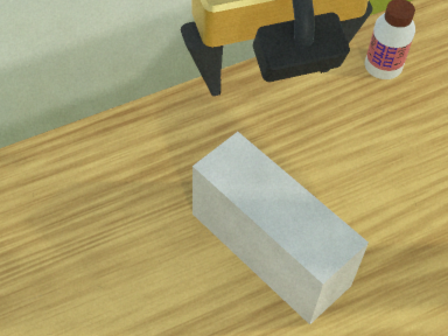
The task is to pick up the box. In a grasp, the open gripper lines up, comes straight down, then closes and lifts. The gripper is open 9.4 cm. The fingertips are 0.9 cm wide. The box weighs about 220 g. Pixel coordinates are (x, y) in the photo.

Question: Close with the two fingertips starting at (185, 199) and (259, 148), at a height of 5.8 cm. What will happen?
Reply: It's held firmly, and lifts cleanly.
